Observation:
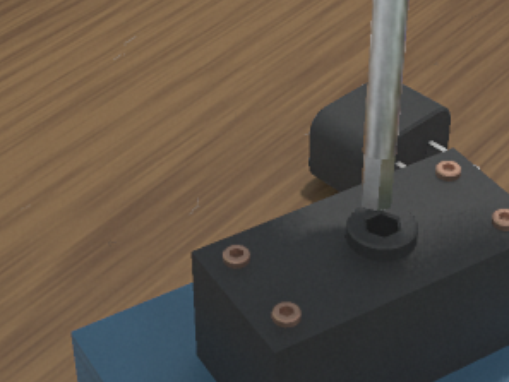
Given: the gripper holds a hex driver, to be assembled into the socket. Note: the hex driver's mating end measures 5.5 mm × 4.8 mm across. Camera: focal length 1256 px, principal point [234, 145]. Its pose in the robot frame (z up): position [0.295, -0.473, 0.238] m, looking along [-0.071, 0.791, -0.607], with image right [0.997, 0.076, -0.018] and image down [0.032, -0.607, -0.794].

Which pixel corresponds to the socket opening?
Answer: [382, 223]

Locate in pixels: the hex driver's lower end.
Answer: [375, 204]

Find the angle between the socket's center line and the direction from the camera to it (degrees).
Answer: 49 degrees

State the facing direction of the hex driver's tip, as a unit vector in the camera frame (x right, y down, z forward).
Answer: [-0.01, 0.88, 0.47]

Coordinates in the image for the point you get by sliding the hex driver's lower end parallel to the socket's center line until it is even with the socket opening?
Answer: [374, 215]

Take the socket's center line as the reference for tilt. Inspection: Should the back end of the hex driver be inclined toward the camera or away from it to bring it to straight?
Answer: The back end should be inclined 10° toward the camera.

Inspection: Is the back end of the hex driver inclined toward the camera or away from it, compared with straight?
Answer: The back end is inclined 10° away from the camera.

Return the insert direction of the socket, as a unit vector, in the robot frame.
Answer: [0.00, 0.00, -1.00]

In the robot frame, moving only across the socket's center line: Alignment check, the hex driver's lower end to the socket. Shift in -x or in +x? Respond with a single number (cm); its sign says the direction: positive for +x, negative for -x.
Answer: 0.12

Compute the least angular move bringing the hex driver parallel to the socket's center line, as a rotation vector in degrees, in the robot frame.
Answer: [10, -1, 0]

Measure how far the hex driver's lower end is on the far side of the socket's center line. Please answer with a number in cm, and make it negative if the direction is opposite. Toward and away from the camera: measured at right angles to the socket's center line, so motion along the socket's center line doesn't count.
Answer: 0.20

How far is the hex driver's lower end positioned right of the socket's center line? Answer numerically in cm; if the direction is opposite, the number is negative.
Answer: -0.13

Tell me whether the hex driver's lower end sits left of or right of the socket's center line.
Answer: left
